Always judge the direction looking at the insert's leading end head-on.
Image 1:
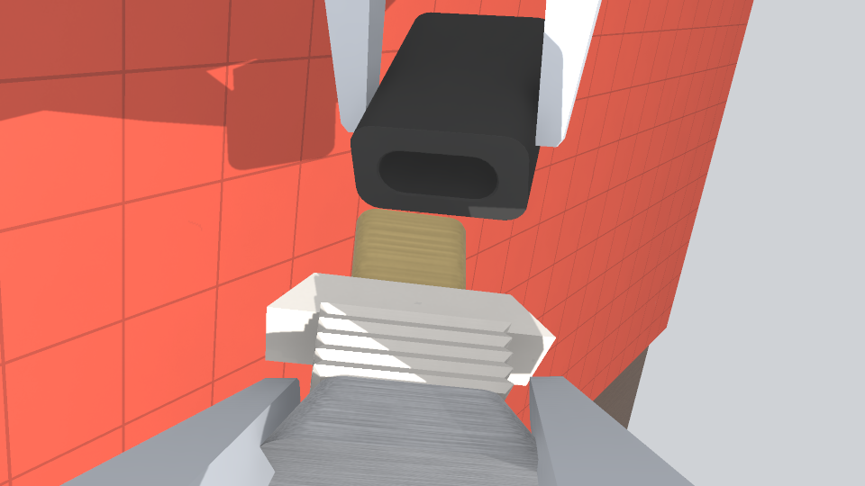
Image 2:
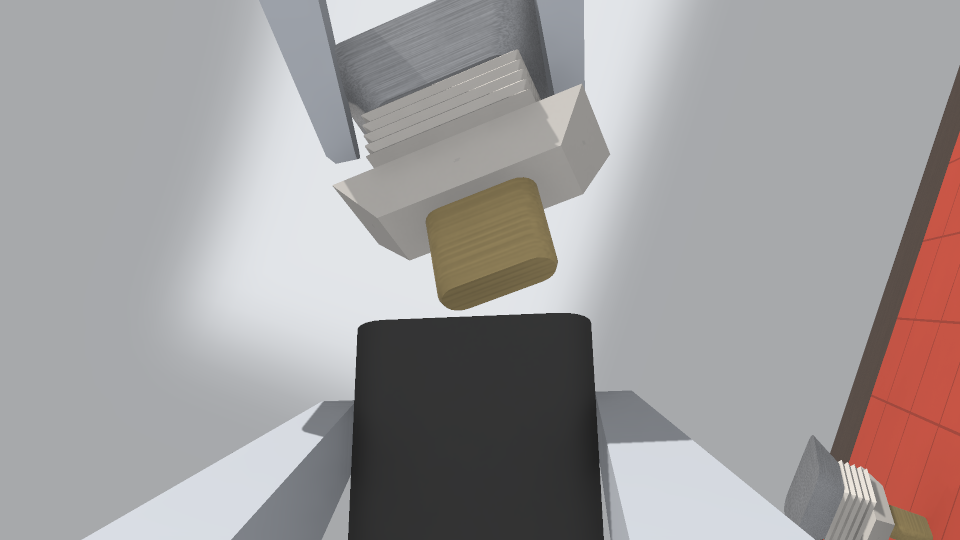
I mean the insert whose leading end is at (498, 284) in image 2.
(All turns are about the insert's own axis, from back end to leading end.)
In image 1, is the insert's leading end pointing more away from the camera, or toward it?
Away
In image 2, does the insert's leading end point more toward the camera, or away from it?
Toward
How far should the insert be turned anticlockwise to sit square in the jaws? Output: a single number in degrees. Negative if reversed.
-14
